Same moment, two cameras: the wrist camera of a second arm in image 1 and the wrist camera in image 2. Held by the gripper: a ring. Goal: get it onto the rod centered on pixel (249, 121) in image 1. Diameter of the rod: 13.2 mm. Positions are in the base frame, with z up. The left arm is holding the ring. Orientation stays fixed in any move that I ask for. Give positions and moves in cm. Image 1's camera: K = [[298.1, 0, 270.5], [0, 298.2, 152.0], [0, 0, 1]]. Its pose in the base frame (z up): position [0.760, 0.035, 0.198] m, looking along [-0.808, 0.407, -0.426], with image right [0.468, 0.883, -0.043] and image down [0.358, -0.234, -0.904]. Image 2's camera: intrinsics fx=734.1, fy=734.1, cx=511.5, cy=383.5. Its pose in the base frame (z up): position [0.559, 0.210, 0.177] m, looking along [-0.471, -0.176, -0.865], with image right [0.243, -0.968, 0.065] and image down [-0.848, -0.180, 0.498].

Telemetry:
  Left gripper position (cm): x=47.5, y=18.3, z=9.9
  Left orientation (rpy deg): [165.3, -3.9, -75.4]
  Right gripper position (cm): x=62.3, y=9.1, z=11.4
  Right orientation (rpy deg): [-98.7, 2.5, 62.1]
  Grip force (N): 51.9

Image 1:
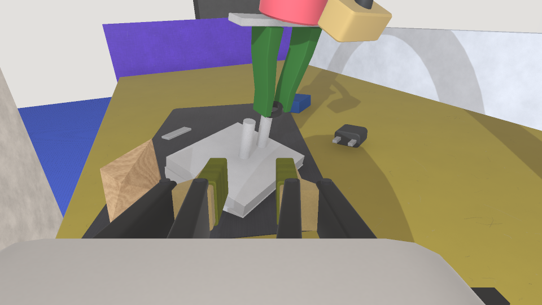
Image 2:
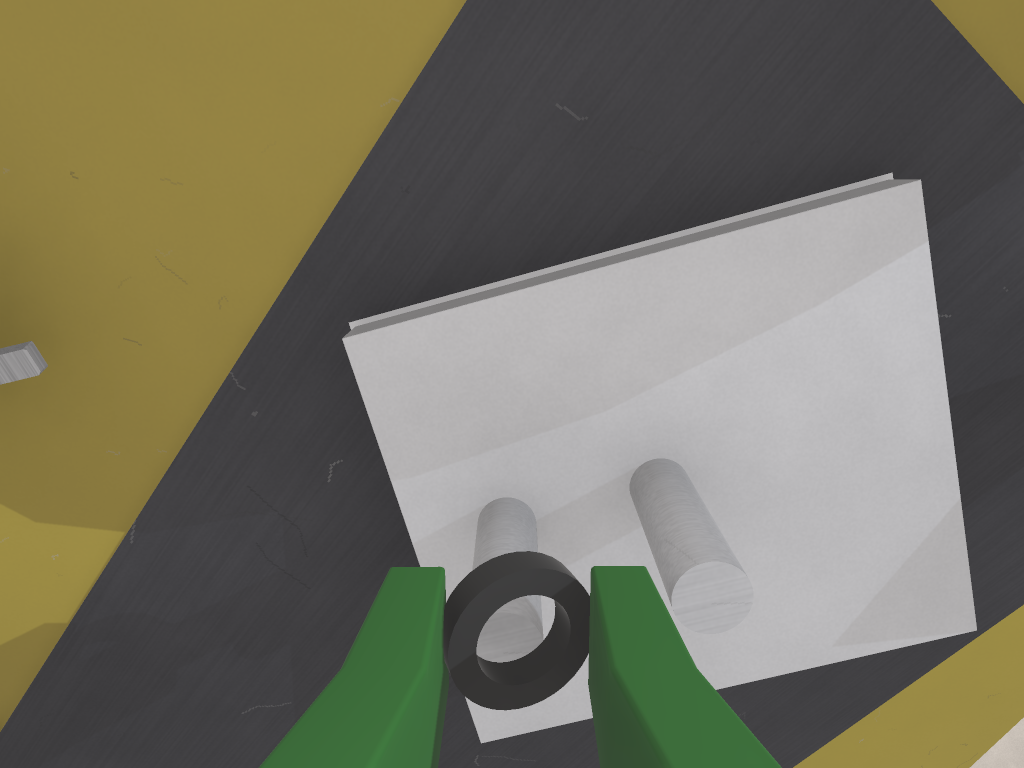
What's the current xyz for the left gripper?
x=47.5, y=18.3, z=9.9
